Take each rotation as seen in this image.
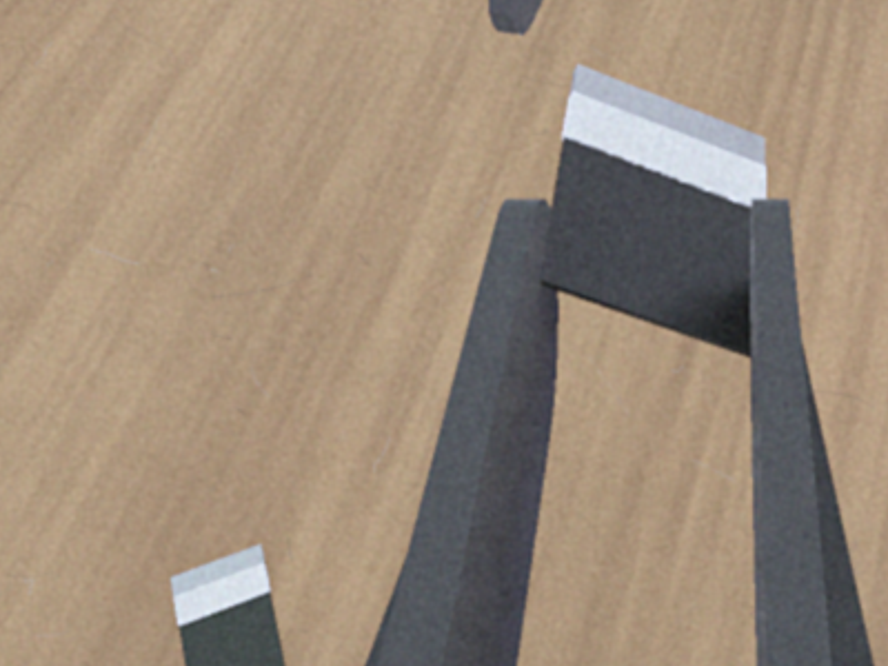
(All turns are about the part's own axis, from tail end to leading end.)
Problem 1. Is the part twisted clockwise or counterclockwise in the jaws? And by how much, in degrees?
clockwise, 26 deg

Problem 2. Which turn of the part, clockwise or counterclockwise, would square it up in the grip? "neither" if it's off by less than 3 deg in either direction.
counterclockwise
